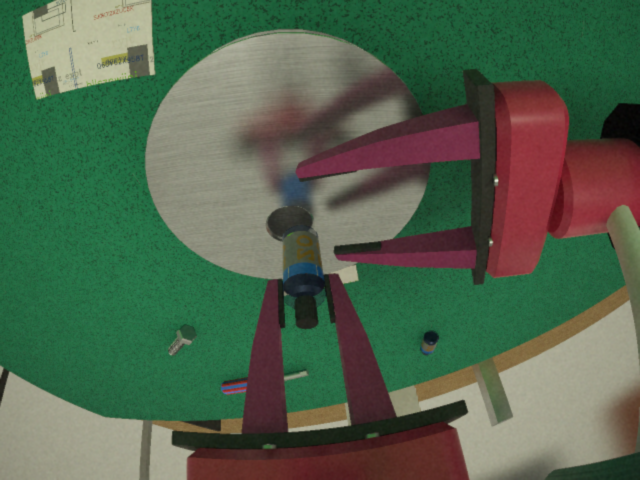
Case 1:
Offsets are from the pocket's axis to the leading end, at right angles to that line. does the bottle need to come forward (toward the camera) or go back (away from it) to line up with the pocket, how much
forward, 2 mm
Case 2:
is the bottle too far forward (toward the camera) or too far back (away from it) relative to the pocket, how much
too far back, 2 mm
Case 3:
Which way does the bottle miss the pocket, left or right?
right
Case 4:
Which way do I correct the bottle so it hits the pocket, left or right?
left
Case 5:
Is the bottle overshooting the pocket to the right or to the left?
right
